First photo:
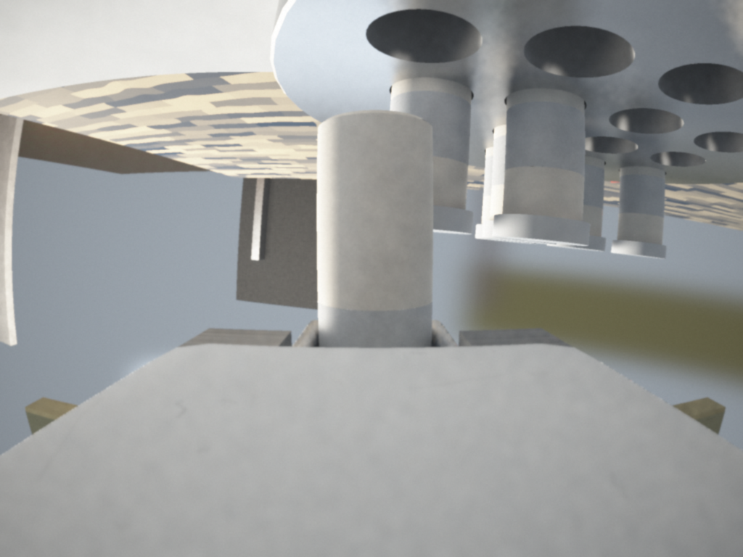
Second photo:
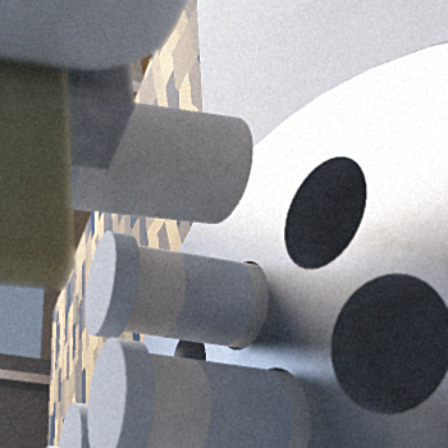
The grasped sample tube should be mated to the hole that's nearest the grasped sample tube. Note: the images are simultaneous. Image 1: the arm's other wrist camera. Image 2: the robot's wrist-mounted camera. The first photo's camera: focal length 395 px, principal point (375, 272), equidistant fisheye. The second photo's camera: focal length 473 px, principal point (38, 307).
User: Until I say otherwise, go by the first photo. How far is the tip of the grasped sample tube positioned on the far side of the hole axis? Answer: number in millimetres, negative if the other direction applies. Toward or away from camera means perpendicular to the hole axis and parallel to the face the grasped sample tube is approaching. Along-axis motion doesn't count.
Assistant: 1.7
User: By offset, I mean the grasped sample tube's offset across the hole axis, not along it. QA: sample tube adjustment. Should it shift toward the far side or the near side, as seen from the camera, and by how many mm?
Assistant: Near side, 1.7 mm
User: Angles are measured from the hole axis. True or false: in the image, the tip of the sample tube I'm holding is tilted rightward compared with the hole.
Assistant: False
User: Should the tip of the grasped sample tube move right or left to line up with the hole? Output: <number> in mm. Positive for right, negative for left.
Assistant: 9.6
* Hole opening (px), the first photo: (423, 39)
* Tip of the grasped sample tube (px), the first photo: (375, 125)
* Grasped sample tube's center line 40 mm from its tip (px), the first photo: (375, 303)
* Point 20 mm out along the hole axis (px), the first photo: (419, 117)
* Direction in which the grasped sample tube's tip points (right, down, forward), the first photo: [0.00, -0.99, -0.10]
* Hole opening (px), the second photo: (321, 213)
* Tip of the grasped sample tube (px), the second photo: (225, 172)
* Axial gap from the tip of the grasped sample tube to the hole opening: 22.1 mm
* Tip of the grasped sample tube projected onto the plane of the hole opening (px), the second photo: (307, 188)
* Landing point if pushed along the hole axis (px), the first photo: (382, 39)
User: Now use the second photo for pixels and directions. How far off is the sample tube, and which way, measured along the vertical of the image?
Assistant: 5.2 mm toward the top
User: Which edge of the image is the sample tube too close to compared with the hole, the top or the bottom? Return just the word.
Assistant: top
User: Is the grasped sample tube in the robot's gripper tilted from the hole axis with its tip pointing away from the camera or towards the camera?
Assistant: Away
